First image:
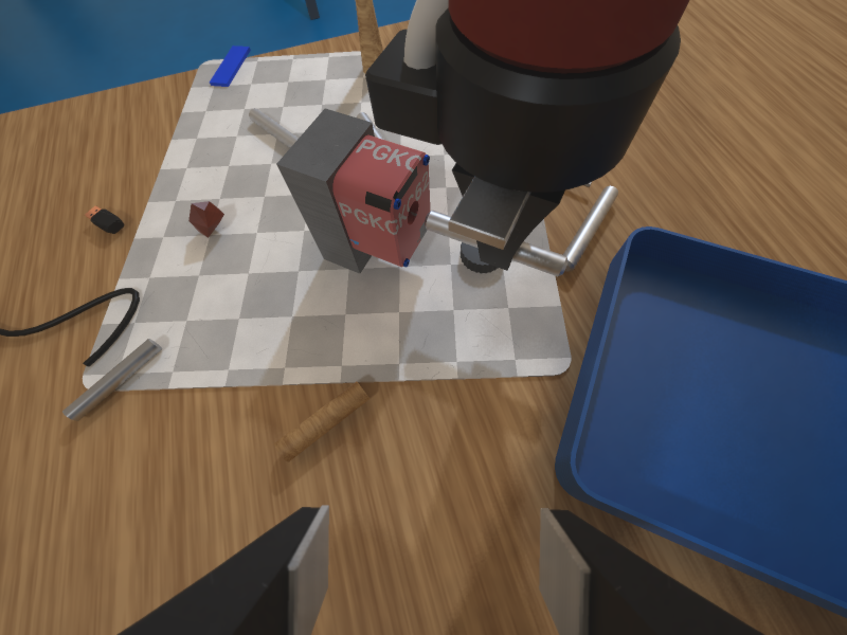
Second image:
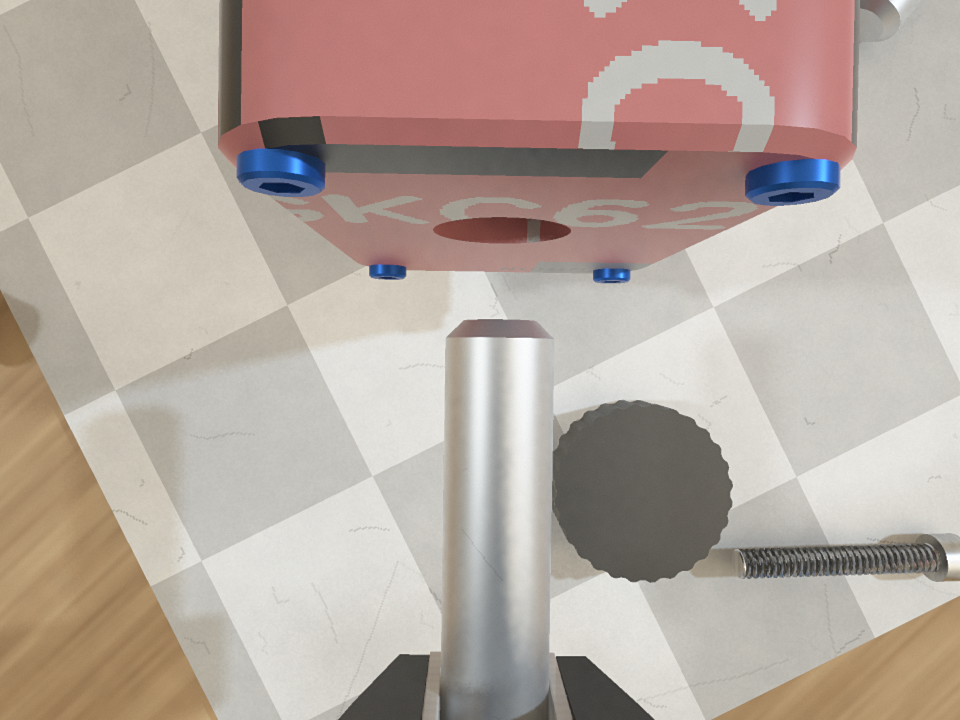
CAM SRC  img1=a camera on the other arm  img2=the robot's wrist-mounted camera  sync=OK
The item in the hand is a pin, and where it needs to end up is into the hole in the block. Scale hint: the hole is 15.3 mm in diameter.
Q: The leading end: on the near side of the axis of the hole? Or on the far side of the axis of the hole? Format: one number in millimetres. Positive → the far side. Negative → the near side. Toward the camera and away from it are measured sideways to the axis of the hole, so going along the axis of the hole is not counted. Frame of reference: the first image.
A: +0.8

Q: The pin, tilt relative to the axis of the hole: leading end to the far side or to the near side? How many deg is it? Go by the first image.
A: 0°
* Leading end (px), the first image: [427, 219]
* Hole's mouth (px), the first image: [413, 212]
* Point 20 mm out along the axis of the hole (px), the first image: [441, 223]
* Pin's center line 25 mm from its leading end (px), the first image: [464, 232]
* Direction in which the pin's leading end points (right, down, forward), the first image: [-0.90, -0.38, 0.21]
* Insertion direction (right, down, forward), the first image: [-0.90, -0.38, 0.22]
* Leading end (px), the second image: [500, 320]
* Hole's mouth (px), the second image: [501, 231]
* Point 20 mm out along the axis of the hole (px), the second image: [498, 411]
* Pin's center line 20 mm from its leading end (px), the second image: [497, 496]
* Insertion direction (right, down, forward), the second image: [0.02, -1.00, -0.01]
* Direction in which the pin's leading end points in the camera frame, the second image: [0.01, -1.00, -0.01]
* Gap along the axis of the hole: 9.9 mm
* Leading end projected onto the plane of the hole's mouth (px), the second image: [501, 233]
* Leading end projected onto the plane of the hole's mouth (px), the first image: [413, 214]

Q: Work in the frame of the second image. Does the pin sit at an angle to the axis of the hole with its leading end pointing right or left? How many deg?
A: 0°

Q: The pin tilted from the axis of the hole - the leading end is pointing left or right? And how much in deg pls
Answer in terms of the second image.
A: 0°

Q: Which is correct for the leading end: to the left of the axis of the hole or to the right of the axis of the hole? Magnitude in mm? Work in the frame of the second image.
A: 0.0 mm

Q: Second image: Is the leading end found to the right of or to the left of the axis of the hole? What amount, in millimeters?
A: 0.0 mm
